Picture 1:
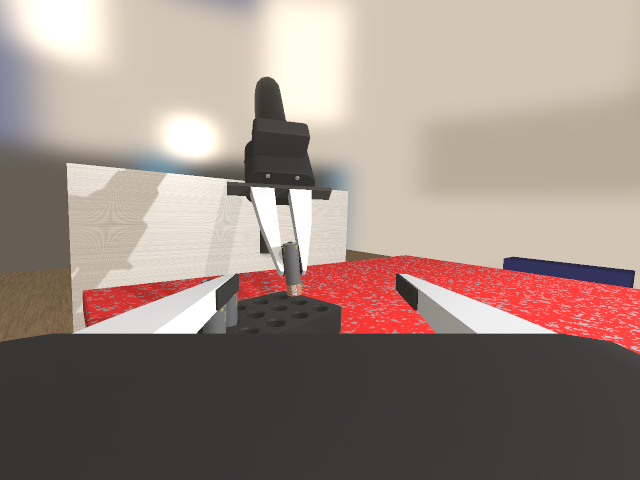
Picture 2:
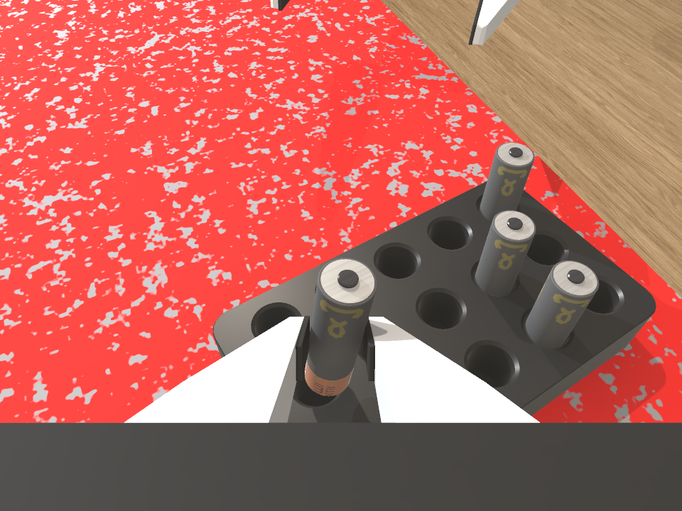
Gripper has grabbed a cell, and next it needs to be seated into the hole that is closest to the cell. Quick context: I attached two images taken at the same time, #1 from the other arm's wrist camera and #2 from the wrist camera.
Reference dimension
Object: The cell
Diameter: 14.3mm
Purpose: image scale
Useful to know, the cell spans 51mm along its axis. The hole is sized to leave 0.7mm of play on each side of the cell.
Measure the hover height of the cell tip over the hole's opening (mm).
7.5 mm
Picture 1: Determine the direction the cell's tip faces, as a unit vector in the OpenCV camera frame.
[0.08, 0.99, 0.11]
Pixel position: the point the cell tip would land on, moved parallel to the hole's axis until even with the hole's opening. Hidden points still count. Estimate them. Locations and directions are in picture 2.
x=328, y=385
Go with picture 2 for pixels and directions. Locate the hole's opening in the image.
x=315, y=381
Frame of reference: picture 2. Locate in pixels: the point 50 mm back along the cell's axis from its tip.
x=347, y=280
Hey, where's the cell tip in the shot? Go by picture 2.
x=327, y=375
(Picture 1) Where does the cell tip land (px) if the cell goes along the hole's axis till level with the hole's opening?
x=294, y=302
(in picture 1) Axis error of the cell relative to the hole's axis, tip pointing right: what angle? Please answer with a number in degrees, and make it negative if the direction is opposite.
6
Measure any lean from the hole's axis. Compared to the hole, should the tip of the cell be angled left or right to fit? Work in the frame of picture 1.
Left.
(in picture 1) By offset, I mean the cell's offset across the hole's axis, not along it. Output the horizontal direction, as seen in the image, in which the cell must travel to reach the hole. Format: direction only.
right
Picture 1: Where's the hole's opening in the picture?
x=298, y=302
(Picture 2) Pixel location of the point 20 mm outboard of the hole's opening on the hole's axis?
x=313, y=351
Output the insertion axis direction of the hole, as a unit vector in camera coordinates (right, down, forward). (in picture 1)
[-0.03, 1.00, 0.09]
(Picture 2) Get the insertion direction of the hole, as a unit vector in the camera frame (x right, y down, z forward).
[0.00, 0.63, 0.78]
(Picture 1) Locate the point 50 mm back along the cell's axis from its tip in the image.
x=289, y=243
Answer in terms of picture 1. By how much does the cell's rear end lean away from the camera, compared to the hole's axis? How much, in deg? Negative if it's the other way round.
-1
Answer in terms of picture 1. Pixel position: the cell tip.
x=294, y=294
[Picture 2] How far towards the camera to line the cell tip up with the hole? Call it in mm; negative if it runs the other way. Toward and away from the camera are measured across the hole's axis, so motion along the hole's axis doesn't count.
-1.7
